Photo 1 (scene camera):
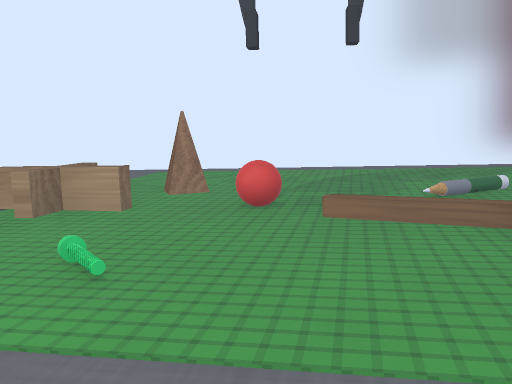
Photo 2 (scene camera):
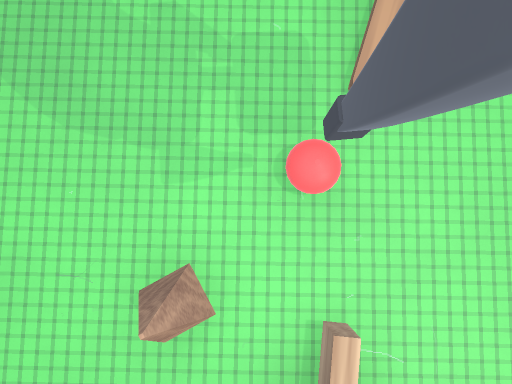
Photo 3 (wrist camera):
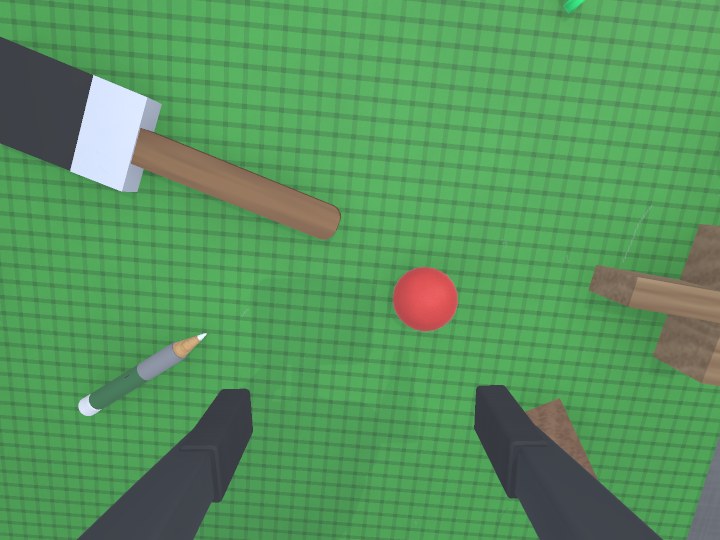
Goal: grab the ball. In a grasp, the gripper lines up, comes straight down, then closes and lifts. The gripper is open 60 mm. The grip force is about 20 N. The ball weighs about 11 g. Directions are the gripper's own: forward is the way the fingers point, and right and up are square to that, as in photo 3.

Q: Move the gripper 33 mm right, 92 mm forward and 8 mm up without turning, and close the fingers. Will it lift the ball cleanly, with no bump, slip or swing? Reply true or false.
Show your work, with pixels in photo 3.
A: Open fingertips: [367, 293] and [486, 291]
Their height above the table: 18 mm
Way in: clear.
The fingers overlap it by 15 mm from their tips.
Width at the pads: 32 mm
Once gripped, the pads press on it about 10° from head-on.
Weight: about 11 g
Center of mass: [424, 298], 4 mm horizontally from the middle of where it's gripped
The pads can hold that.
Answer: true
